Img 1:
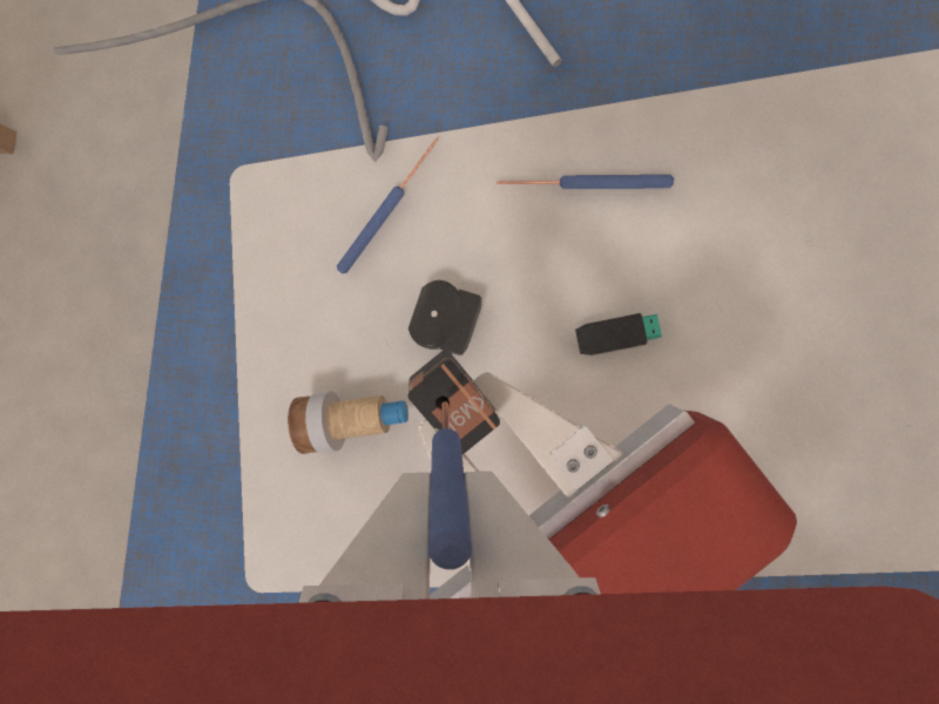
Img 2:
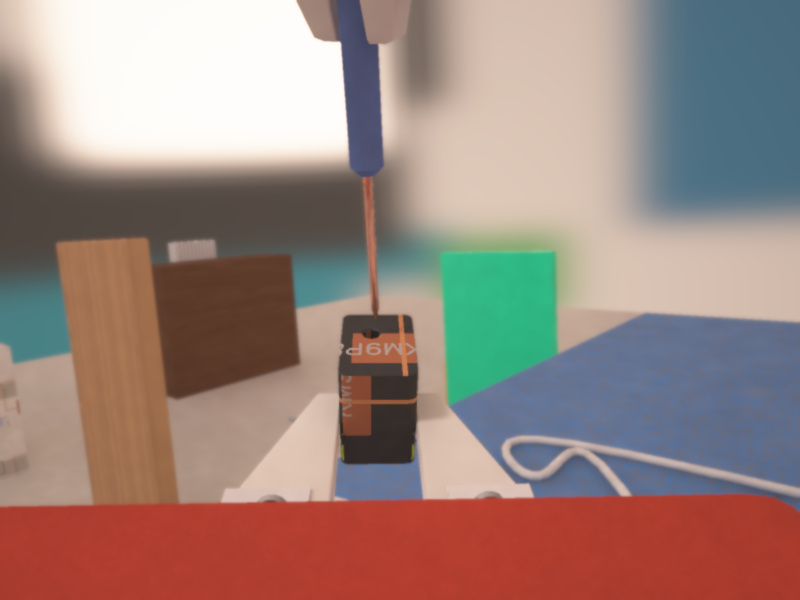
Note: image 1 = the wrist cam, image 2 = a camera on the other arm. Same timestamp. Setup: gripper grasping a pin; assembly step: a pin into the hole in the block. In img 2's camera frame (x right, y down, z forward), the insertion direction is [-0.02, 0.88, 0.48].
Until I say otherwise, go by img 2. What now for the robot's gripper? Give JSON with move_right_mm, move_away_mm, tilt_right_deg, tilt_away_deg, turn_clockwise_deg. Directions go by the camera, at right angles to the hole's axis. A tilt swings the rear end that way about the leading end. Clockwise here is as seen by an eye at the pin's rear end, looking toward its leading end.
{"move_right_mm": -1.1, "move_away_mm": -0.5, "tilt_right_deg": 3, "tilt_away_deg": 1, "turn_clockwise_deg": 0}
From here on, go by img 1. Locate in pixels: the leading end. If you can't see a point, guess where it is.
(444, 402)
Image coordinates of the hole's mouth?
(442, 403)
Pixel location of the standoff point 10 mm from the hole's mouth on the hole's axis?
(443, 409)
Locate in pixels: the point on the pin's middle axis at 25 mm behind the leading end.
(445, 425)
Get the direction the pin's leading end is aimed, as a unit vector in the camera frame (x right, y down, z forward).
[-0.05, -0.19, 0.98]
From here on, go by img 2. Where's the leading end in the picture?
(375, 318)
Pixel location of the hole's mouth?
(371, 333)
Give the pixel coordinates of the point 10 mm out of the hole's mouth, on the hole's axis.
(371, 299)
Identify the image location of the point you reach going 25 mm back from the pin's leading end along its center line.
(370, 228)
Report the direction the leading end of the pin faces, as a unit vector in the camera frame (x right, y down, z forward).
[0.03, 0.87, 0.49]
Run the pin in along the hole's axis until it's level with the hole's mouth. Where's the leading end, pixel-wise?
(375, 332)
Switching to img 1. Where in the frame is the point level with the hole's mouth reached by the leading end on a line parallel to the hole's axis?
(444, 399)
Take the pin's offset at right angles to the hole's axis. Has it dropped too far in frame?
No
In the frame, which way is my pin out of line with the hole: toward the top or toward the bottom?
top
